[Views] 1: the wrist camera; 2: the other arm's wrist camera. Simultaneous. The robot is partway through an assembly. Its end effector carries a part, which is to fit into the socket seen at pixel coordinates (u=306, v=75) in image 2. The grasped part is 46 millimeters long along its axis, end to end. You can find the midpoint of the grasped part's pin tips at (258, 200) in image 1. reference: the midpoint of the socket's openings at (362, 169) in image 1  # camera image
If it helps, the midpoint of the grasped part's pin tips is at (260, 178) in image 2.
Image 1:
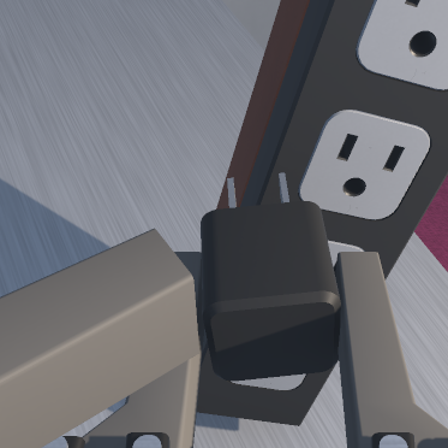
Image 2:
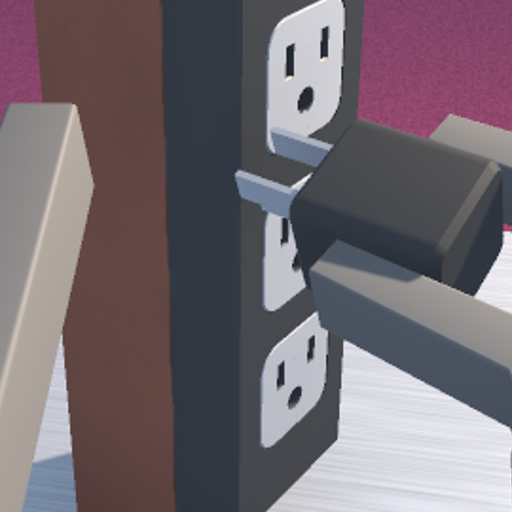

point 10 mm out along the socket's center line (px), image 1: (368, 193)
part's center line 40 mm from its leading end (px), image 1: (272, 320)
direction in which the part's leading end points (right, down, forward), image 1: [-0.09, -0.73, 0.68]
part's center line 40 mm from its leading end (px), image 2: (442, 242)
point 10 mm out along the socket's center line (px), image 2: (346, 87)
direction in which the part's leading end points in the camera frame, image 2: [-0.86, -0.29, 0.42]
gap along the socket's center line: 7 mm
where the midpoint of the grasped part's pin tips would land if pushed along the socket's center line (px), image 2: (233, 168)
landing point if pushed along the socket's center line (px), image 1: (257, 184)
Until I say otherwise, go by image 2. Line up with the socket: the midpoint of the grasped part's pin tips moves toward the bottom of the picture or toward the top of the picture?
up
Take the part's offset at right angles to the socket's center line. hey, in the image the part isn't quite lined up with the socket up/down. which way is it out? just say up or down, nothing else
down
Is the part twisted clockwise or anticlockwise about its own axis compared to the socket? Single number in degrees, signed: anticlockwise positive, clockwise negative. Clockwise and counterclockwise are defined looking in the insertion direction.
+20
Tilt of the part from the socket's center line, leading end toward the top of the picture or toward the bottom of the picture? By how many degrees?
down, 1°
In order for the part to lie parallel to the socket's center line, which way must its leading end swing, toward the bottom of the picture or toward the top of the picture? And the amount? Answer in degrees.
up, 1°
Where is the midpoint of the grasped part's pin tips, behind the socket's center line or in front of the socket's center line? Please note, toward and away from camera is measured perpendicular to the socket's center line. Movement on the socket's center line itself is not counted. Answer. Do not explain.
in front
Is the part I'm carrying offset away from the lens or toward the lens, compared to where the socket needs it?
It's offset toward the lens.
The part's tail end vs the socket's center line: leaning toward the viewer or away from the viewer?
away
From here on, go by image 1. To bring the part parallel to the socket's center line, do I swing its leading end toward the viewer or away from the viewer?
away
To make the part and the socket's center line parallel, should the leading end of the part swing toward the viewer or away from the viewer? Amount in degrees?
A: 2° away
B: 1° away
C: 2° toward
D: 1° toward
A
